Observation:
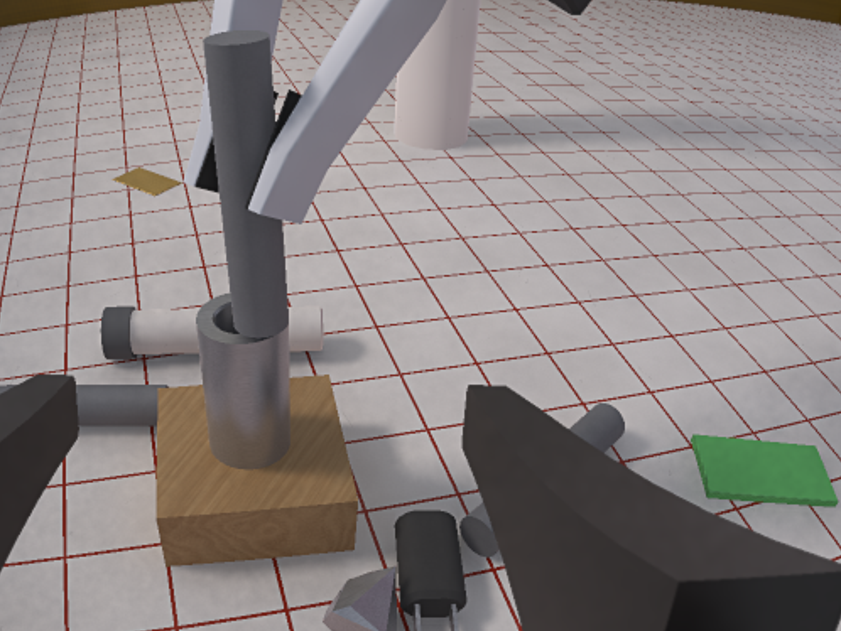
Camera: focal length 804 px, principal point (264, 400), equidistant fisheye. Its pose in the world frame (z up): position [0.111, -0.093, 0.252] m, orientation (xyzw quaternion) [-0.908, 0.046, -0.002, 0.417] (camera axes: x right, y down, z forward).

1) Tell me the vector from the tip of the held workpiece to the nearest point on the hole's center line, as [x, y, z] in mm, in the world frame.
[-5.9, 6.3, 0.0]
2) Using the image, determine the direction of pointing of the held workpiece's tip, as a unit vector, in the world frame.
[0.03, -0.04, -1.00]
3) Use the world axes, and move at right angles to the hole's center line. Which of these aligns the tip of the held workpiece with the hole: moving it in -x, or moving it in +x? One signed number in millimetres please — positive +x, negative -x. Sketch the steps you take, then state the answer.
Move right ≈ -6.2 mm, along [1.00, -0.04, 0.00]
Move away from the camera ≈ 6.1 mm, along [0.04, 1.00, 0.00]
x: -6.2 × 1.0 + 6.1 × 0.04 = -6.0 mm
=> -6.0
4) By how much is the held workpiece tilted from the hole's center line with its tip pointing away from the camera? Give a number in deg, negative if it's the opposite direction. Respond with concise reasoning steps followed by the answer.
Tip at (261, 322)
50 mm back along its center line: (248, 180)
If it were straight, that would be at (255, 183)
The difference has a component of 2.6 px away from the camera
At about 1.44 px/mm, that's 2.6 / 1.44 = 1.8 mm
Its back end leans asin(1.8 / 50) = 2° that way, so its tip points towards the camera
=> -2
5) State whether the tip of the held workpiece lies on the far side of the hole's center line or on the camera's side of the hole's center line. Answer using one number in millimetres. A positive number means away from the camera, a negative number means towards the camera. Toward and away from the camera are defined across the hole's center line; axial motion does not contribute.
-6.1
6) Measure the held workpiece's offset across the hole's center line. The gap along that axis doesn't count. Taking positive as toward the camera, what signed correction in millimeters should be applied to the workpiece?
-6.1 mm
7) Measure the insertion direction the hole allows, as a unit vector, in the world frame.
[0.00, 0.00, -1.00]
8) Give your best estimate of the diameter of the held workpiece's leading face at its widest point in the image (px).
55
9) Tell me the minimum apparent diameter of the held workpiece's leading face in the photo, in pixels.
30
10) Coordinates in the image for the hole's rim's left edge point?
(214, 318)
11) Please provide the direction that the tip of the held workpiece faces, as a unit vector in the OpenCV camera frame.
[0.07, 0.78, 0.62]
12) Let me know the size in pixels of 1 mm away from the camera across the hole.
1.7
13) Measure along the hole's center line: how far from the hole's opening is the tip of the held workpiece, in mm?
1.5 mm
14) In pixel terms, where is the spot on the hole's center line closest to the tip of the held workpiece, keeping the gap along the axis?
(242, 312)
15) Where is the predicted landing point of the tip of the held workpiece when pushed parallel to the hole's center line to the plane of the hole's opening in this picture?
(261, 326)
